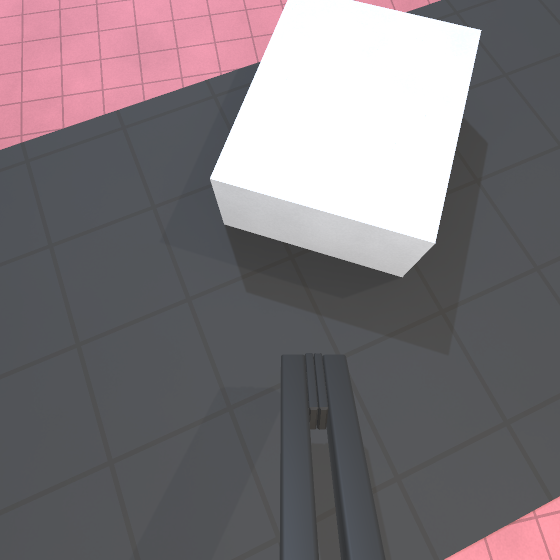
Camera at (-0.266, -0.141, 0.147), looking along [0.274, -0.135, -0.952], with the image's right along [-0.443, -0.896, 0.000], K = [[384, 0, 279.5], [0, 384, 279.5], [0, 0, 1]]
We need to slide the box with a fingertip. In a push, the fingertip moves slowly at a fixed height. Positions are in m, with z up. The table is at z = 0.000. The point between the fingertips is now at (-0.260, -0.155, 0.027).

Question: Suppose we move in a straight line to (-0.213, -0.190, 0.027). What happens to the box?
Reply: It slides along with almost no turn.

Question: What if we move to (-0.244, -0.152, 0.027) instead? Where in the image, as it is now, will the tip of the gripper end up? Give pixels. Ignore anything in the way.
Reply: (280, 321)
